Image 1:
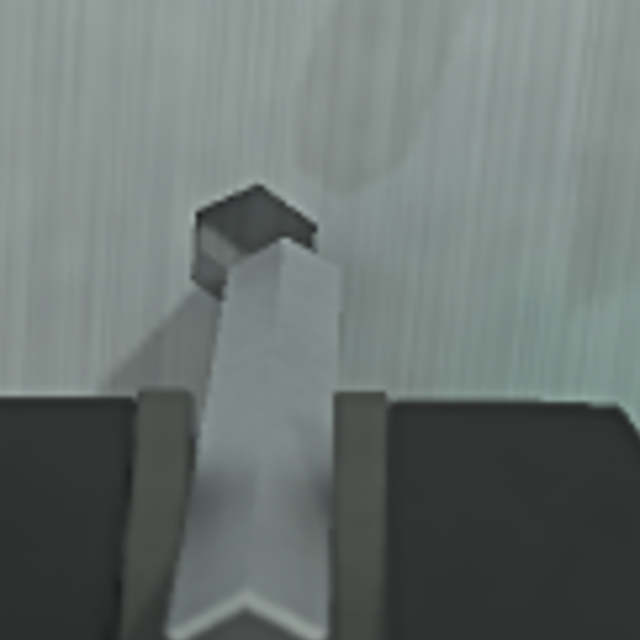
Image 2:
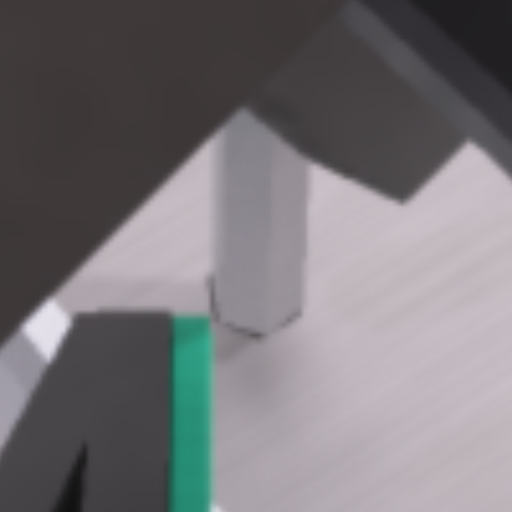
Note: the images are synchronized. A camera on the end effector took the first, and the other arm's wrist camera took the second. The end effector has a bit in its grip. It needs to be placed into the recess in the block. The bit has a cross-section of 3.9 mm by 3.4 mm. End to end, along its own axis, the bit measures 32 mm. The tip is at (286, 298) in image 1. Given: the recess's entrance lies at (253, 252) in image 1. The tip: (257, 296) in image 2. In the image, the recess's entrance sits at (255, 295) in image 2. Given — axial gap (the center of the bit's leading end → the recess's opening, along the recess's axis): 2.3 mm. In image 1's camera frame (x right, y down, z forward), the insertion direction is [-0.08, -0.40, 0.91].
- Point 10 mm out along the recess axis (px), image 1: (240, 330)
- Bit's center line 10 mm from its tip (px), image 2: (260, 169)
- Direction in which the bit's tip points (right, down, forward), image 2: [0.02, 0.49, 0.87]
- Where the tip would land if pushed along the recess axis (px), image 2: (256, 324)
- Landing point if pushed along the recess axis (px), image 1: (288, 281)
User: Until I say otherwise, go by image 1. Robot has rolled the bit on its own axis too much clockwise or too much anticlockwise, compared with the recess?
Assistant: anticlockwise
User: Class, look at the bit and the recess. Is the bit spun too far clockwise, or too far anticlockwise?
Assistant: anticlockwise
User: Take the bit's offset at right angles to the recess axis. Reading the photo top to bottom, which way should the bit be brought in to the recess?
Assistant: Toward the top
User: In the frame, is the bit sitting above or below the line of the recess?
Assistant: Below
